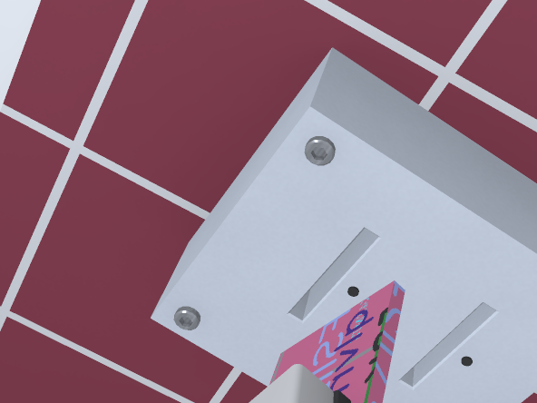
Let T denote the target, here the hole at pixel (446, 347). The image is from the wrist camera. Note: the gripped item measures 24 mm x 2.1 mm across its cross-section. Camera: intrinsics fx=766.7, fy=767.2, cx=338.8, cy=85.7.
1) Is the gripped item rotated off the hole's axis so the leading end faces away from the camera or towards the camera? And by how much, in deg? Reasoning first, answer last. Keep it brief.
Leading end at (340, 322)
10 mm back along its center line: (323, 378)
If it were straight, that would be at (329, 377)
The difference has a component of 1.3 px away from the camera
At about 5.48 px/mm, that's 1.3 / 5.48 = 0.2 mm
Its rear end leans asin(0.2 / 10) = 1° that way, so its leading end points towards the camera
So: 1° towards
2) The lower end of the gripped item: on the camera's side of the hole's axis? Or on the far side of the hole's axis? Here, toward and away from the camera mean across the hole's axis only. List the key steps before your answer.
Leading end at (340, 322), hole at (446, 347)
Gap along the axis ≈ 22.4 mm
Pushed straight in, it lands at (359, 225)
Its miss has a component of 109.7 px towards the camera
Scale that way ≈ 4.44 px/mm
Offset = 109.7 / 4.44 = 24.7 mm
So: Camera's side
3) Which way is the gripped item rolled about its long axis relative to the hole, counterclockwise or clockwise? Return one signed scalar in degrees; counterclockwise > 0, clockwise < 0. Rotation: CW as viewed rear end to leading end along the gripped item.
-10
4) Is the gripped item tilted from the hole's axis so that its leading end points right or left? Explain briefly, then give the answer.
Leading end at (340, 322)
10 mm back along its center line: (323, 378)
If it were straight, that would be at (329, 377)
The difference has a component of 5.3 px left
At about 7.65 px/mm, that's 5.3 / 7.65 = 0.7 mm
Its rear end leans asin(0.7 / 10) = 4° that way, so its leading end points right
So: Right
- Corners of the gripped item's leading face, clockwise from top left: (281, 352), (394, 279), (405, 289), (291, 360)
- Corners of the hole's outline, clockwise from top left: (400, 380), (483, 303), (496, 312), (412, 388)
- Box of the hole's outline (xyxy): [400, 303, 496, 388]
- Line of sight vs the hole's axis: 45°
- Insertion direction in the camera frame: [0.14, -0.45, 0.88]
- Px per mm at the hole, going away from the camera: 4.1
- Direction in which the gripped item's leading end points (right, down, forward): [0.21, -0.46, 0.86]
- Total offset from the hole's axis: 30.0 mm
